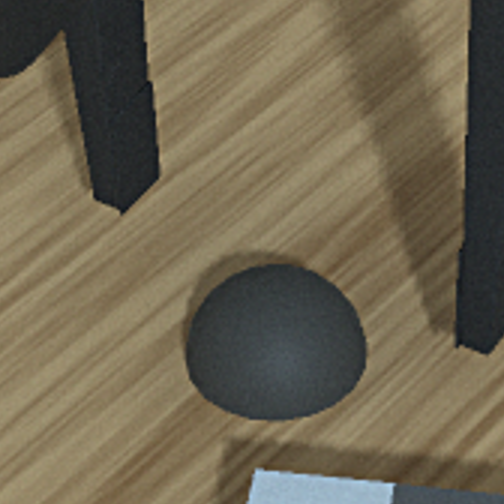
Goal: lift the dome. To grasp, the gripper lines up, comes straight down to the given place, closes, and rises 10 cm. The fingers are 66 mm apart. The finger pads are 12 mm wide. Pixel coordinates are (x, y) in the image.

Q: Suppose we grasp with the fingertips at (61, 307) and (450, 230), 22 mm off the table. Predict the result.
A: The fingers miss it, and close on air.
